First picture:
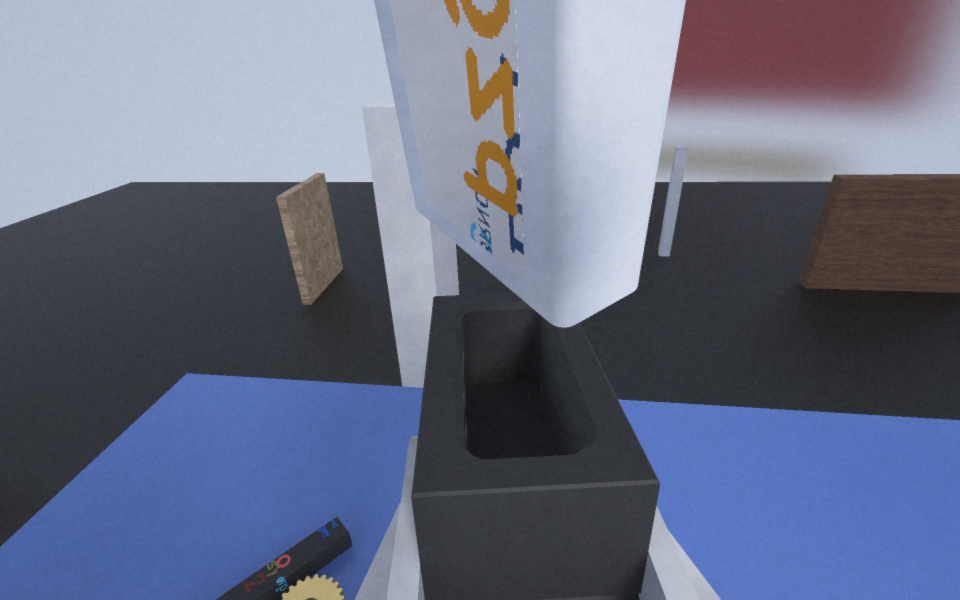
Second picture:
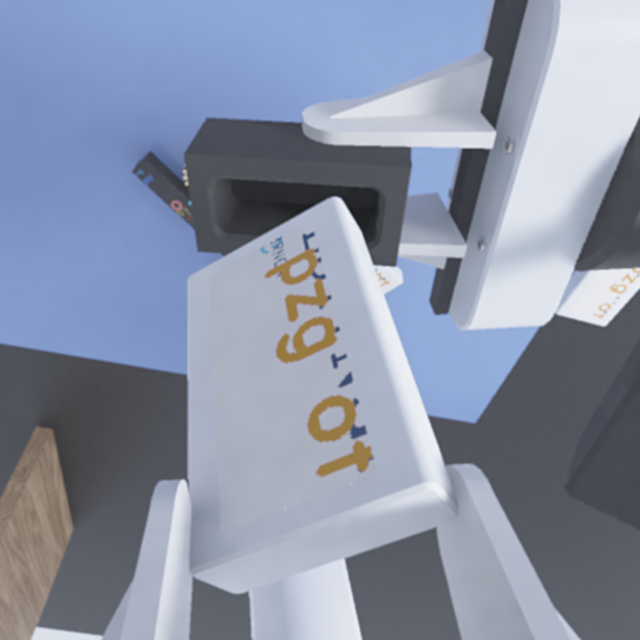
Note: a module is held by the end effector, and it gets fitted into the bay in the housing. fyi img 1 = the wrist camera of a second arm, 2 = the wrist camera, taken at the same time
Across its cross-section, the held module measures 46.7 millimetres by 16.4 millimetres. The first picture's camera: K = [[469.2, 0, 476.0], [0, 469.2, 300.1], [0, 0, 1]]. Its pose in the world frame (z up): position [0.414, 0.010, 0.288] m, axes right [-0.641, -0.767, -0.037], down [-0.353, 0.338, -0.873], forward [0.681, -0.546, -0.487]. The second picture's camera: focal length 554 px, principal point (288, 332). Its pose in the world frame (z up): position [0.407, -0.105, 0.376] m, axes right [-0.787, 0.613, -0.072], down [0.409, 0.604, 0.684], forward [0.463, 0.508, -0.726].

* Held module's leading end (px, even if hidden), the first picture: (510, 243)
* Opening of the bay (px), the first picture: (511, 359)
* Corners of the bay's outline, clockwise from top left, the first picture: (461, 306), (539, 302), (593, 446), (464, 453)
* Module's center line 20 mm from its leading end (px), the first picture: (504, 133)
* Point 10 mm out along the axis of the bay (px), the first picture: (511, 313)
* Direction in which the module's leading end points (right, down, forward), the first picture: [0.09, 0.75, 0.65]
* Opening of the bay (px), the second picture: (294, 214)
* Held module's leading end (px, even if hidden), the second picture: (273, 256)
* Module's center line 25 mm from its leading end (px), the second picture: (284, 323)
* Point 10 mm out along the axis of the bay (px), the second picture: (290, 232)
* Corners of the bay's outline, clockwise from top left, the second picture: (210, 179), (382, 190), (375, 247), (216, 235)
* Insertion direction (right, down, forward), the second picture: [0.14, -0.68, 0.72]
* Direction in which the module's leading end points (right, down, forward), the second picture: [-0.13, -0.72, 0.68]
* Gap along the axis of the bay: 22.7 mm
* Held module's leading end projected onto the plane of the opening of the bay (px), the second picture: (285, 212)
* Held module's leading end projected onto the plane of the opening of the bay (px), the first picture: (511, 351)
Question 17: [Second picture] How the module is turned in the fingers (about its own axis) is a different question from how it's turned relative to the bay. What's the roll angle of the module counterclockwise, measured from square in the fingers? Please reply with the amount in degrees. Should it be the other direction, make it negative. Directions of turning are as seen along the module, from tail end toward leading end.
30
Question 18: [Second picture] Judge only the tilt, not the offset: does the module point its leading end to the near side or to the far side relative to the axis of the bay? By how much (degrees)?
0°
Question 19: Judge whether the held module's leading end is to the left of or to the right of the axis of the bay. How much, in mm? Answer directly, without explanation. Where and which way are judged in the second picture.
2.9 mm left
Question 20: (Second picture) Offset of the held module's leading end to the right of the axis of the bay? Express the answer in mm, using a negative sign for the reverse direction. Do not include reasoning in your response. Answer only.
-2.9
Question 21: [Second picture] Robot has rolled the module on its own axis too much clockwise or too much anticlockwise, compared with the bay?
anticlockwise
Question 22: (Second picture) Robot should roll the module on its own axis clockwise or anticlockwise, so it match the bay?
clockwise
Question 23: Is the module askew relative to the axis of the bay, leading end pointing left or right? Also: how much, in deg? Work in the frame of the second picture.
16° left
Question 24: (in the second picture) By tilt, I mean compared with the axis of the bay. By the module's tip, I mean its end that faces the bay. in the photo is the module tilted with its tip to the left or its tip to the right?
left
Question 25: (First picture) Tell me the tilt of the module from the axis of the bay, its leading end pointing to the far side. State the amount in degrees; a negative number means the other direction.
16
